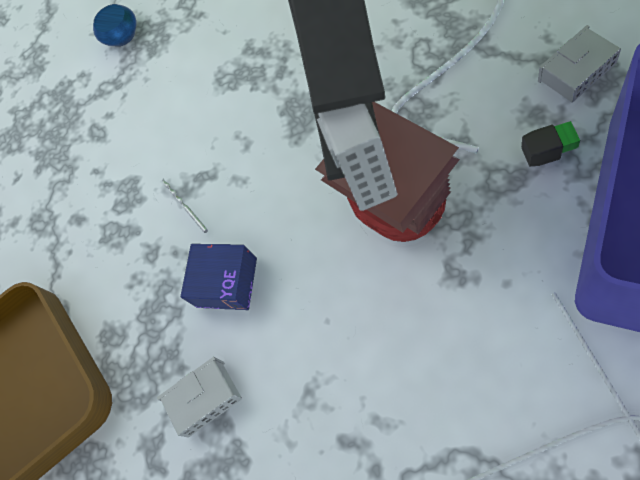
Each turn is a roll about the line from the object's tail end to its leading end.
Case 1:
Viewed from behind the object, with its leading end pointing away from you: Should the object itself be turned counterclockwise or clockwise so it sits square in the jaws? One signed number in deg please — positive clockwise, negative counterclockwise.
-7
